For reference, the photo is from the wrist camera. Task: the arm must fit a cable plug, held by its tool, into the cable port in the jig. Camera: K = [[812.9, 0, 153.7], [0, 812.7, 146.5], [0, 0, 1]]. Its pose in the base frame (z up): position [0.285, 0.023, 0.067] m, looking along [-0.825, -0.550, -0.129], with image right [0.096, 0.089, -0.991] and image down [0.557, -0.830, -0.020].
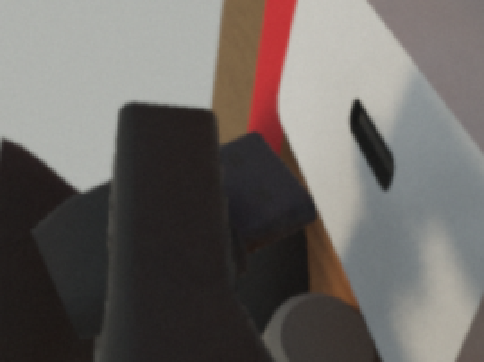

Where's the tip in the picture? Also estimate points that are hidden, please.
(285, 173)

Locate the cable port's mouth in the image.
(370, 142)

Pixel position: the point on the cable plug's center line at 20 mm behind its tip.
(153, 236)

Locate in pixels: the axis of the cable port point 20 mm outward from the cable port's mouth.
(224, 139)

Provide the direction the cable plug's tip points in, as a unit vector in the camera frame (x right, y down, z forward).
[0.90, -0.41, 0.16]

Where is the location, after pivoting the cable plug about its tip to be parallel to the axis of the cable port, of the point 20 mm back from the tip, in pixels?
(139, 170)

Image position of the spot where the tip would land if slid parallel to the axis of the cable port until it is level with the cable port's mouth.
(361, 174)

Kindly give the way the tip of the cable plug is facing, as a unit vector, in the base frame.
[-0.27, 0.33, -0.90]

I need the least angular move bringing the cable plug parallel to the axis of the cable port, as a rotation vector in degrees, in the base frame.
[-20, -16, 0]

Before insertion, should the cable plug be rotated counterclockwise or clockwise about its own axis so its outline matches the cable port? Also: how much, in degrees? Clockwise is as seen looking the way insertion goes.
counterclockwise, 8 degrees

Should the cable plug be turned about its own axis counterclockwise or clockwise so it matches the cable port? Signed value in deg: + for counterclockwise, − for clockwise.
8

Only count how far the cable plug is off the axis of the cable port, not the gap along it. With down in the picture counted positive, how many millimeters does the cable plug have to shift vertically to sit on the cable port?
-4.4 mm

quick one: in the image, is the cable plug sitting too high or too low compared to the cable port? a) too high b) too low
b

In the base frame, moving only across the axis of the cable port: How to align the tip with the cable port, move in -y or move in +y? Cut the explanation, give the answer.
+y

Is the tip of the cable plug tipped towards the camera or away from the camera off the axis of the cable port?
away

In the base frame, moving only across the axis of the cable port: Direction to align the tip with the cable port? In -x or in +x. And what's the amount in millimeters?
0.0 mm

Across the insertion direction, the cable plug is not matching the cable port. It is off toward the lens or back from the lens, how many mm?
Back from the lens, 3.0 mm.
